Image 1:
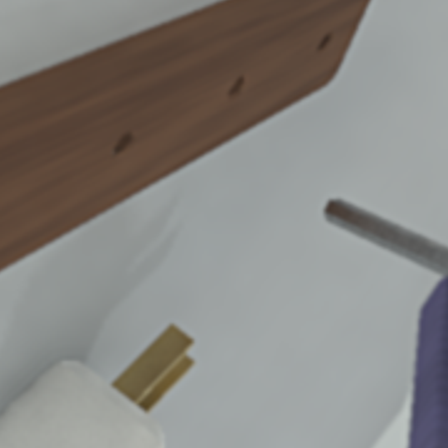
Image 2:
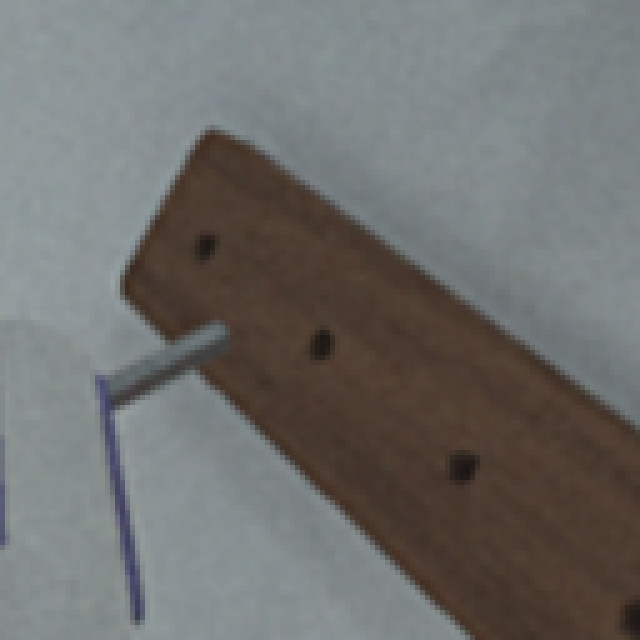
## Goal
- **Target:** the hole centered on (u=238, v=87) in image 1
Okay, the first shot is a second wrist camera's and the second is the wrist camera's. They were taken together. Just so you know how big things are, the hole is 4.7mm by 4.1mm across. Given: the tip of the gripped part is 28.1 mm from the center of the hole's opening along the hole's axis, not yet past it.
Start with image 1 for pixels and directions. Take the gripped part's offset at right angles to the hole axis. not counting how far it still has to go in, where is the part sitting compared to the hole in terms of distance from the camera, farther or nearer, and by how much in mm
nearer, 8.0 mm
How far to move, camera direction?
8.0 mm away from the camera.
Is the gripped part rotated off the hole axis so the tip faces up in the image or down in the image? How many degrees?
down, 9.7 degrees
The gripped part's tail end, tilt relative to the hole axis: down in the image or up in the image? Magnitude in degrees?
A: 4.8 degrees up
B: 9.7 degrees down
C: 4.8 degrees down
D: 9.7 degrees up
D
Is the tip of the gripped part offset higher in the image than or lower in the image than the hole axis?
lower
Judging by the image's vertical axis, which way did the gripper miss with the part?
Down
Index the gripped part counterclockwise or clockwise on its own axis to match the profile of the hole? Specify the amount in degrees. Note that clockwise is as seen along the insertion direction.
Hard to tell from this view: somewhere between 7.0 degrees clockwise and 32.0 degrees counterclockwise. A closer look or another angle would help.
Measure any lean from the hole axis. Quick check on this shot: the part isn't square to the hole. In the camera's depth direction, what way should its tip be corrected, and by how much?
Toward the camera, 30.5°
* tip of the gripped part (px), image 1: [331, 209]
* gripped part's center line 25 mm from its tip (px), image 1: [442, 259]
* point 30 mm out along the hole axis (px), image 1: [373, 188]
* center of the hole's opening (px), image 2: [318, 344]
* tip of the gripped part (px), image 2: [219, 337]
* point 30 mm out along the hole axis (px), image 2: [158, 294]
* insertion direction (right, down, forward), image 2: [0.78, 0.17, 0.60]
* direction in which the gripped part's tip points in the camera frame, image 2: [0.74, -0.38, 0.56]
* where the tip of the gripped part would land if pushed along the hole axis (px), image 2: [369, 383]
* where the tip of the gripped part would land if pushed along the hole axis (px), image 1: [198, 109]
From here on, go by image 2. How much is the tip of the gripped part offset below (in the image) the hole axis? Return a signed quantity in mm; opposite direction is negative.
2.8
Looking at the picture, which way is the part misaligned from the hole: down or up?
Down
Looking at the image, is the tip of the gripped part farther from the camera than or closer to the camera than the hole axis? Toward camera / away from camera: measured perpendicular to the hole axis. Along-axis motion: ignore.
closer
